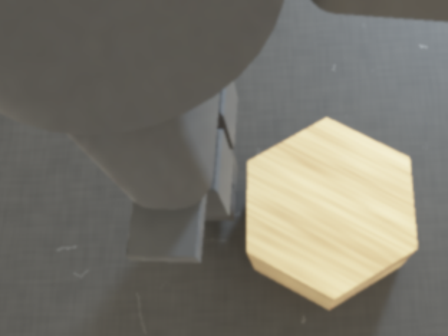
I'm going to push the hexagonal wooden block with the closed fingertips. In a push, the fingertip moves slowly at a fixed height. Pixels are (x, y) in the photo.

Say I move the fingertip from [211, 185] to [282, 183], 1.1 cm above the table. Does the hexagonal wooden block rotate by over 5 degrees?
Yes.
